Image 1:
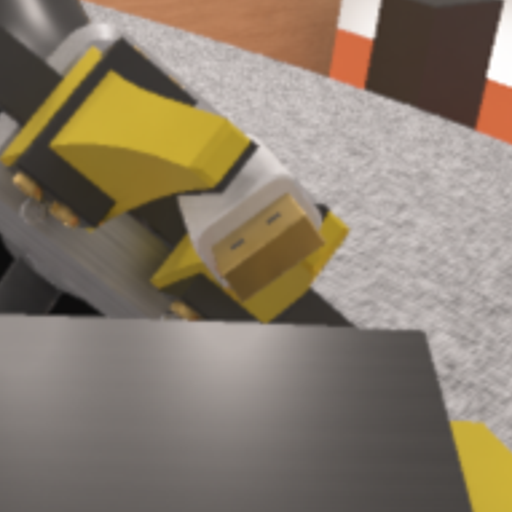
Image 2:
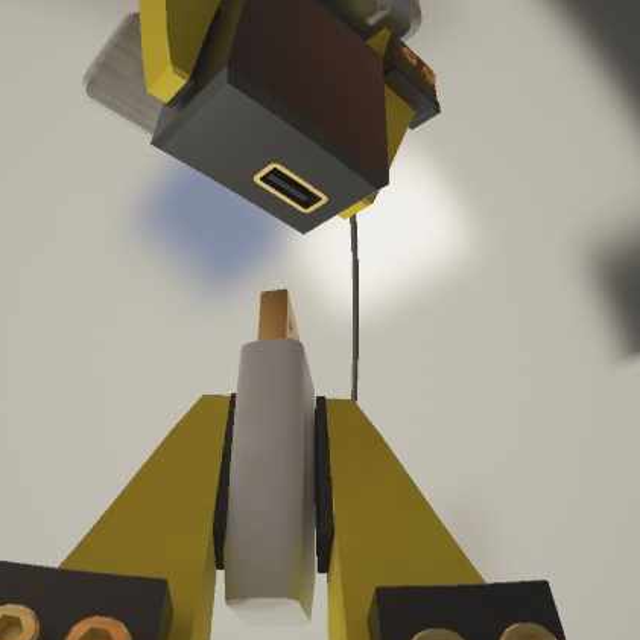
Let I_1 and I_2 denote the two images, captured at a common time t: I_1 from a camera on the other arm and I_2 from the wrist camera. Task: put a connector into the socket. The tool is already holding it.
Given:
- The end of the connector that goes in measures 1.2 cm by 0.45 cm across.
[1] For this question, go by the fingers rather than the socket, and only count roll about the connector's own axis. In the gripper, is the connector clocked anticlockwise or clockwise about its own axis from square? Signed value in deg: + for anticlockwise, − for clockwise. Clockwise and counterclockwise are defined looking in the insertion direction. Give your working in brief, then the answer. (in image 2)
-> Across its tip, its midline runs from (267, 316) to (293, 313)
Square in the fingers, that would run from (267, 314) to (293, 315)
So it's rolled about 12° anticlockwise
=> 12
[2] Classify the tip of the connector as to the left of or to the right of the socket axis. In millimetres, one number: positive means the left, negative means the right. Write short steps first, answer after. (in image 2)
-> Tip at (280, 314), socket at (291, 188)
Gap along the axis ≈ 27.2 mm
Pushed straight in, it lands at (292, 194)
Its miss has a component of 1.8 px to the right
Scale that way ≈ 5.19 px/mm
Offset = 1.8 / 5.19 = 0.3 mm
=> -0.3
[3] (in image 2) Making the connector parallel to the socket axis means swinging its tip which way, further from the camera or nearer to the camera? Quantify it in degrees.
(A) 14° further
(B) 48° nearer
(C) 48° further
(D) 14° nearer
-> D
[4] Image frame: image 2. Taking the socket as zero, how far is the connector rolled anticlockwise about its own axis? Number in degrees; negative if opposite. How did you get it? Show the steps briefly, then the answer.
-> Across its tip, its midline runs from (267, 316) to (293, 313)
Matched to the socket, that would run from (271, 321) to (289, 307)
So it's rolled about 37° clockwise
=> -37
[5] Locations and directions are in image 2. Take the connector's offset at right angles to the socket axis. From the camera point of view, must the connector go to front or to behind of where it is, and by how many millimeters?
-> To front, 1.7 mm
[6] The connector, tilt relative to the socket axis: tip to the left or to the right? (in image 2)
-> left
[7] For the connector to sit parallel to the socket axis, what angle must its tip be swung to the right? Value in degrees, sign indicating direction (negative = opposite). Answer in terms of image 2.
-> 3
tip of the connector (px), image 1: (274, 258)
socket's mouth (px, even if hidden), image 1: (268, 410)
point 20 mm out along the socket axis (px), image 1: (263, 299)
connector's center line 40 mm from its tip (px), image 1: (231, 187)
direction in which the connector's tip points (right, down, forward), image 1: [0.08, 0.38, -0.92]
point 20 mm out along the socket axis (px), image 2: (282, 273)
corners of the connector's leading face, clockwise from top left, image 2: (260, 290), (287, 287), (299, 336), (274, 339)
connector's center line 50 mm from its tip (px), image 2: (270, 612)
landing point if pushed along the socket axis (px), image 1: (283, 401)
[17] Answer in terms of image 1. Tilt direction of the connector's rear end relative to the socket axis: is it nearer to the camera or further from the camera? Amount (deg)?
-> further, 12°
